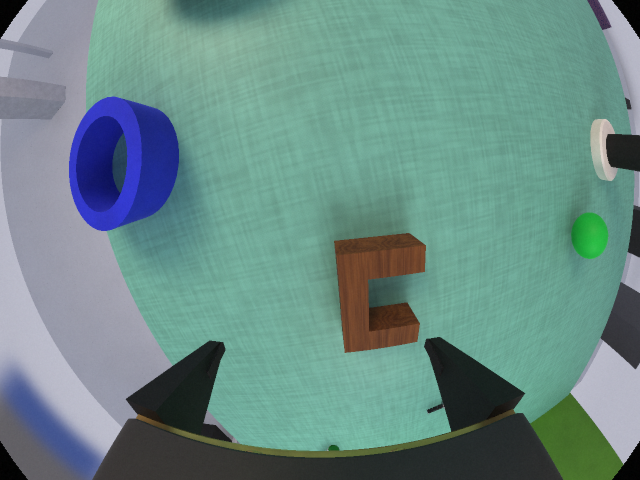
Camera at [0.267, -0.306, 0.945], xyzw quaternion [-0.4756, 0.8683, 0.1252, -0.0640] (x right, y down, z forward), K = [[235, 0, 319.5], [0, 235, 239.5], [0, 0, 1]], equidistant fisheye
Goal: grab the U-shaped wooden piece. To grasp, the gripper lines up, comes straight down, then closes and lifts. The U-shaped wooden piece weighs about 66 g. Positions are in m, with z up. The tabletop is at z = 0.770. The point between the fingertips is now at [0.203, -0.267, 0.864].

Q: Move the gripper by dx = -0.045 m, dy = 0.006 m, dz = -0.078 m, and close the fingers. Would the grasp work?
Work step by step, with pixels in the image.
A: Open fingertips: [288, 323] and [402, 318]
Their height above the table: 0.017 m
Way in: a finger hits the U-shaped wooden piece at [409, 332].
Answer: No.

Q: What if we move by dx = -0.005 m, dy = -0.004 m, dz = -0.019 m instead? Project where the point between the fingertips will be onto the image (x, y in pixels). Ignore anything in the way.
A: [336, 328]

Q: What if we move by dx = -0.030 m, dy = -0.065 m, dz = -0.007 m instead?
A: [462, 314]

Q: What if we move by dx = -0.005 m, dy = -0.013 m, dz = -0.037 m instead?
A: [347, 304]

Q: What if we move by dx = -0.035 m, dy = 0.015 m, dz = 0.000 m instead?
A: [334, 397]
